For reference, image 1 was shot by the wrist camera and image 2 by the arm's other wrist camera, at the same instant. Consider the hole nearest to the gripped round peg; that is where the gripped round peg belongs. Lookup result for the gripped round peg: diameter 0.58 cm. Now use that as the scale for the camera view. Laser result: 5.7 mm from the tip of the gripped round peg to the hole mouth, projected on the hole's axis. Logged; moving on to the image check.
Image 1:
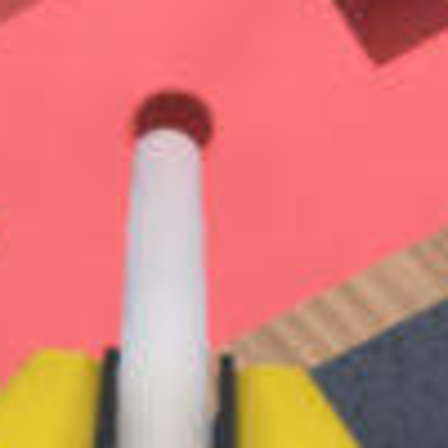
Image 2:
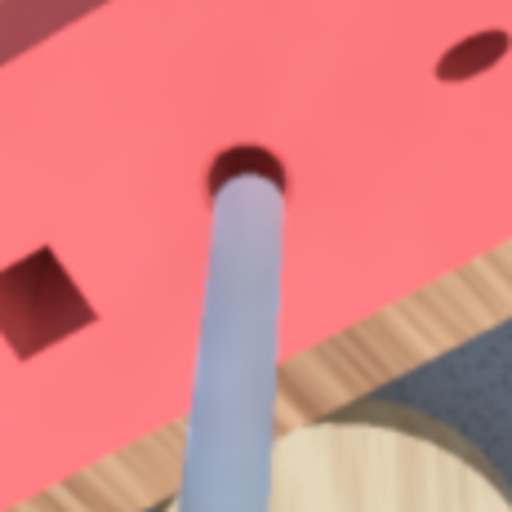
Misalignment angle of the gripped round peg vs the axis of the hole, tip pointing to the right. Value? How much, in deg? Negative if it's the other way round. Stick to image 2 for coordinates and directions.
1.2
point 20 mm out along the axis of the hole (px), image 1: (166, 225)
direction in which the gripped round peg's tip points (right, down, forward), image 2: [0.11, -0.39, 0.91]
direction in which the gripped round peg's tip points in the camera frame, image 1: [0.06, -0.21, 0.98]
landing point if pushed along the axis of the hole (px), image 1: (168, 135)
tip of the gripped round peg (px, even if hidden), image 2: (250, 203)
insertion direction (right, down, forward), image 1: [0.09, -0.27, 0.96]
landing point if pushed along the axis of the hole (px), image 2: (251, 179)
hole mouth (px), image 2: (246, 184)
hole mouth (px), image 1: (172, 130)
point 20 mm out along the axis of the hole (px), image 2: (242, 279)
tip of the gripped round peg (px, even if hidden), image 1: (166, 160)
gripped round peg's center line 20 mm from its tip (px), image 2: (240, 321)

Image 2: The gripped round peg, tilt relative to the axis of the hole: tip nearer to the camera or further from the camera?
nearer

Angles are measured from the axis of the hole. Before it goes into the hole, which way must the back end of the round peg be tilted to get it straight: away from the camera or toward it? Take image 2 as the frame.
The back end must be tilted 3.9° toward the camera.

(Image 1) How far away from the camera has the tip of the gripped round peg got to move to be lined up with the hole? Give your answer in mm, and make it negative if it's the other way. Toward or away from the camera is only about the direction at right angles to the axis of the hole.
-0.5

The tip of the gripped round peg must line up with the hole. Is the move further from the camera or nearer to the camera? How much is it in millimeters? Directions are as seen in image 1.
nearer, 0.5 mm
